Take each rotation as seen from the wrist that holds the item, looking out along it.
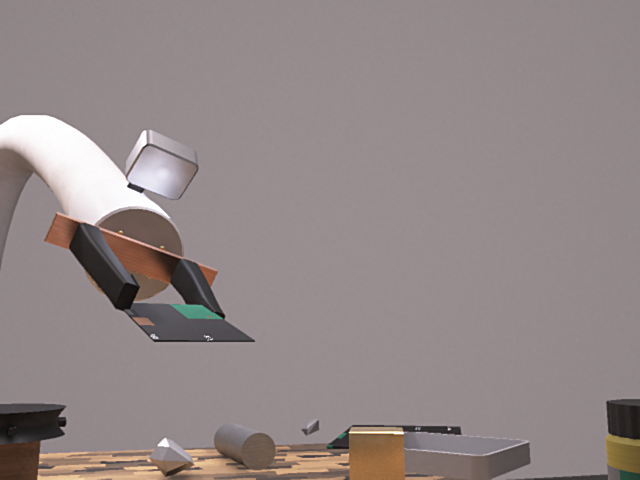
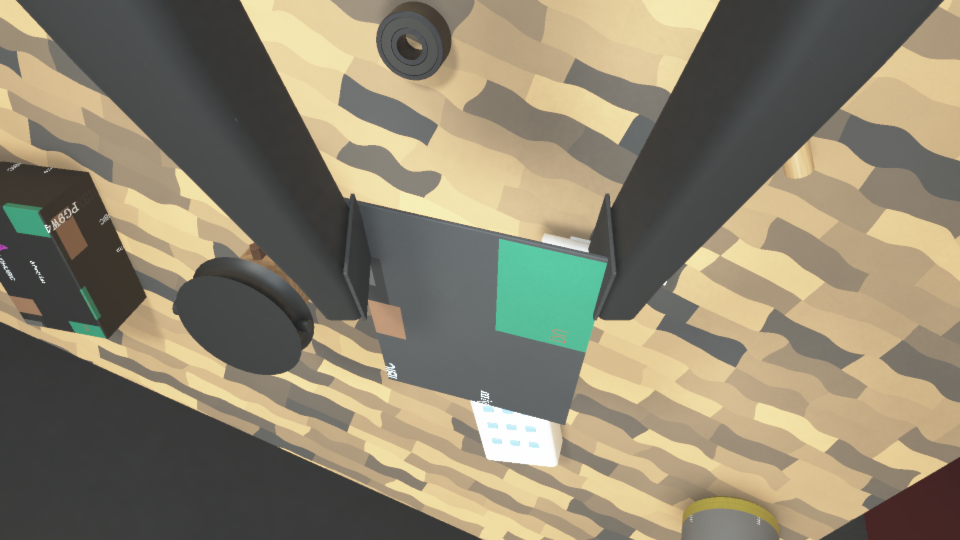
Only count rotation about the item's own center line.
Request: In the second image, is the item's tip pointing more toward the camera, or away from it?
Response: away
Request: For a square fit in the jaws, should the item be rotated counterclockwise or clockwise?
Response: counterclockwise
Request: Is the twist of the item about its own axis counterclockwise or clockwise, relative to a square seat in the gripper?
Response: clockwise
